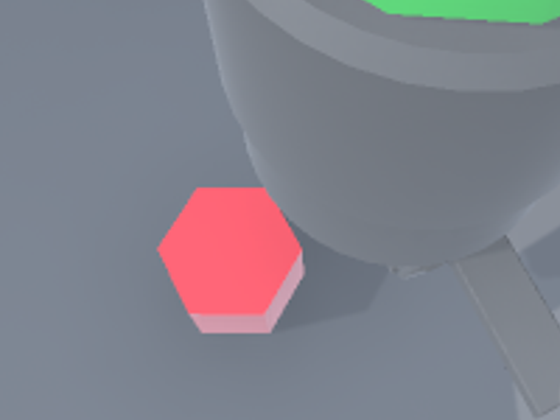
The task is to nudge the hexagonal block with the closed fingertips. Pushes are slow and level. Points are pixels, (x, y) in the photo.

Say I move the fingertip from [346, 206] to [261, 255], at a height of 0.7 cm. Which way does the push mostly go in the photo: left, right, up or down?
left

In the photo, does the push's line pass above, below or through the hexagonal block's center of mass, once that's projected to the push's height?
Through it

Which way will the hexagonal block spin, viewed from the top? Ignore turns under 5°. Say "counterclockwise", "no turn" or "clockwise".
no turn
